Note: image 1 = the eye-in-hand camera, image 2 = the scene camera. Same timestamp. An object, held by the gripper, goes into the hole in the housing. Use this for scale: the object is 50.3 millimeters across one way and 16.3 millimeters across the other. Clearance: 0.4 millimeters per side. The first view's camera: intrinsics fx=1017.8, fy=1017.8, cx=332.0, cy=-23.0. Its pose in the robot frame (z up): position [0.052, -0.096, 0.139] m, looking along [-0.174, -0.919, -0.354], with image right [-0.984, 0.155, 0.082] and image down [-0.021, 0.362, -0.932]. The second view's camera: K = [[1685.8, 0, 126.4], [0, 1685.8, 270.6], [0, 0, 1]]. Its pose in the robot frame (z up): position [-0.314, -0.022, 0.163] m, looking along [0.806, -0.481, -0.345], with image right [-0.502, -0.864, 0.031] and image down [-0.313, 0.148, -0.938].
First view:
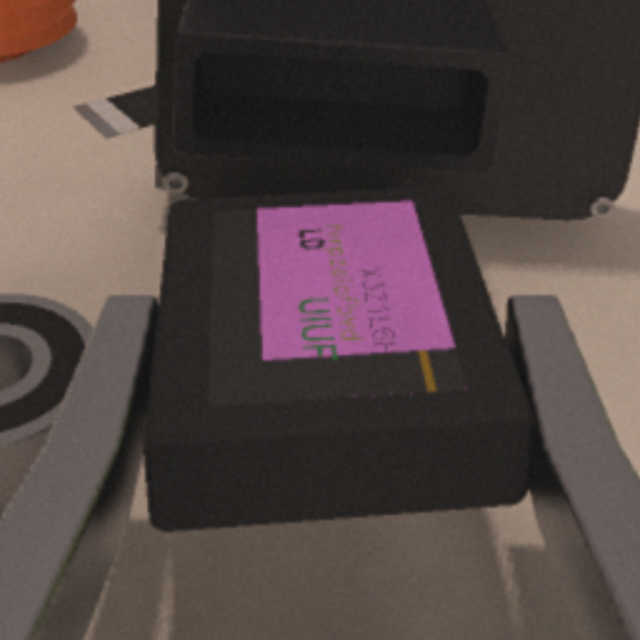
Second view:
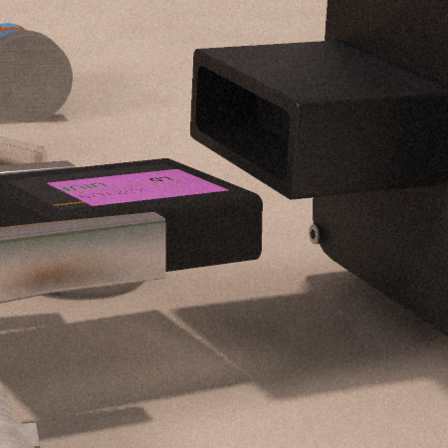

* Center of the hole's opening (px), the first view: [339, 105]
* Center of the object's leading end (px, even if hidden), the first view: [312, 229]
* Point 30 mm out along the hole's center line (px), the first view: [345, 201]
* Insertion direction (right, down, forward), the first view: [-0.02, -0.36, 0.93]
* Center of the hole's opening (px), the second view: [239, 120]
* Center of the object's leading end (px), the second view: [212, 206]
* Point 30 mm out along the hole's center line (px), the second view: [127, 129]
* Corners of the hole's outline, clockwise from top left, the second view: [198, 63], [290, 112], [285, 183], [195, 128]
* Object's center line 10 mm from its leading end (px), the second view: [177, 210]
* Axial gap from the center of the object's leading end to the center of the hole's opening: 5 mm
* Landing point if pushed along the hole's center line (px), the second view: [229, 204]
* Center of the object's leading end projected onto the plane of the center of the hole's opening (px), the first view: [312, 214]
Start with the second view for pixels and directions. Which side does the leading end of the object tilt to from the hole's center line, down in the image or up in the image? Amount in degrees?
Up, 1 deg
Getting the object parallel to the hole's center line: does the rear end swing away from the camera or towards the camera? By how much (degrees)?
Away, 4 deg
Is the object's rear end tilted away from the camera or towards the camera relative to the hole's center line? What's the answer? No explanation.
Towards
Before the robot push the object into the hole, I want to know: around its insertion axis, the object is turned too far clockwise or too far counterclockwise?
Too far counterclockwise
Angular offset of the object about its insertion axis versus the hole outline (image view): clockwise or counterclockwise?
counterclockwise
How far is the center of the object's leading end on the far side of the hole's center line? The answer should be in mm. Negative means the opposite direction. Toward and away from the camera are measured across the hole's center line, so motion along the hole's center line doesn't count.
10
